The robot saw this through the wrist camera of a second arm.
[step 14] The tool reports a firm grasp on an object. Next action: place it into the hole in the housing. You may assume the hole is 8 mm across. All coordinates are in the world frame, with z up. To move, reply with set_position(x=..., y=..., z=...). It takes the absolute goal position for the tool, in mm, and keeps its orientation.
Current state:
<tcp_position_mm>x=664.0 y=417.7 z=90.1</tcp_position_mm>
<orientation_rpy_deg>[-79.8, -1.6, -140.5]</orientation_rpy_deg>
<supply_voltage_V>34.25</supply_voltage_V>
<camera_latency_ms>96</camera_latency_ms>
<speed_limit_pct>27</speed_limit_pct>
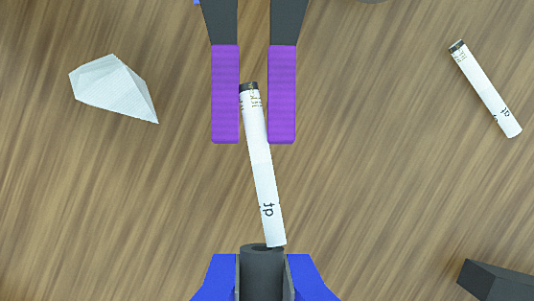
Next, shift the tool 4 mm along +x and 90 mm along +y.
set_position(x=668.0, y=507.7, z=90.1)
